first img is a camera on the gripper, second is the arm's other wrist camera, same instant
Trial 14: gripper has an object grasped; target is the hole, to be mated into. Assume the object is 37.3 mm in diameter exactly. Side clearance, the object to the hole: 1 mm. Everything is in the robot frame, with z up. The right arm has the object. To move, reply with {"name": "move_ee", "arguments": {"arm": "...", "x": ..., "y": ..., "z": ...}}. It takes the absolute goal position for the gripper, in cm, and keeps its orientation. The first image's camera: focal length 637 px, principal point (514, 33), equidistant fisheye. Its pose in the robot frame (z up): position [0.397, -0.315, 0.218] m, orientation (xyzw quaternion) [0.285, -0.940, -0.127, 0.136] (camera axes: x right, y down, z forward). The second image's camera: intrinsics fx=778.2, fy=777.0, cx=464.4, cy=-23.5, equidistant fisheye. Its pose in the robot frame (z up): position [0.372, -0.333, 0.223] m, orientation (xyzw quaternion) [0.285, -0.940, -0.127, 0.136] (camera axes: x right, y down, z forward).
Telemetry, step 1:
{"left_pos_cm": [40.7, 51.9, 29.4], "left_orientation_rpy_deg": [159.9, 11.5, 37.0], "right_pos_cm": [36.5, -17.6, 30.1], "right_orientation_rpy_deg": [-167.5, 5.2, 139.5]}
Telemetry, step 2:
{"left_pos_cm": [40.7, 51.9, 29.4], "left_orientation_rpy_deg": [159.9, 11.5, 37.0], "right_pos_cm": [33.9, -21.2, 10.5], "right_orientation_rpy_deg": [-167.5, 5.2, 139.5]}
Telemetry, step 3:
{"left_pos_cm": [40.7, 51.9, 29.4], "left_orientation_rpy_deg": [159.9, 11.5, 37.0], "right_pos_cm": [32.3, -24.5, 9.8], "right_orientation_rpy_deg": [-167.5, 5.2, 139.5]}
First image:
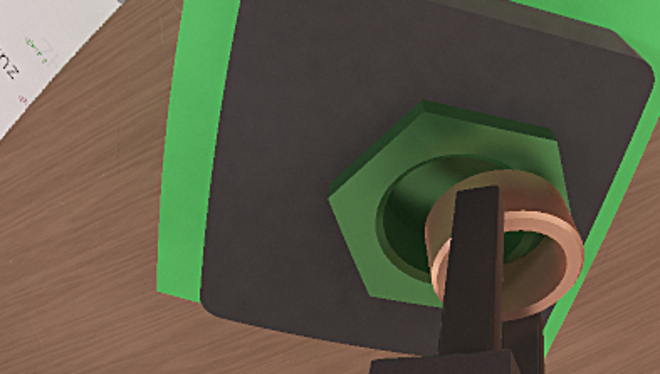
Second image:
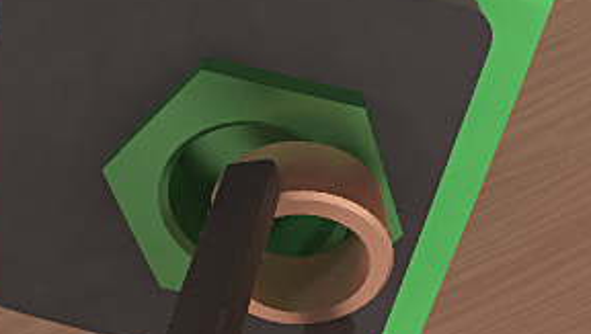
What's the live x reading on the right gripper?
32.3 cm
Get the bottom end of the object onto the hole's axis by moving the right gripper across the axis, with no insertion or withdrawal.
{"name": "move_ee", "arguments": {"arm": "right", "x": 33.0, "y": -23.9, "z": 9.8}}
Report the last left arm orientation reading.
[159.9, 11.5, 37.0]
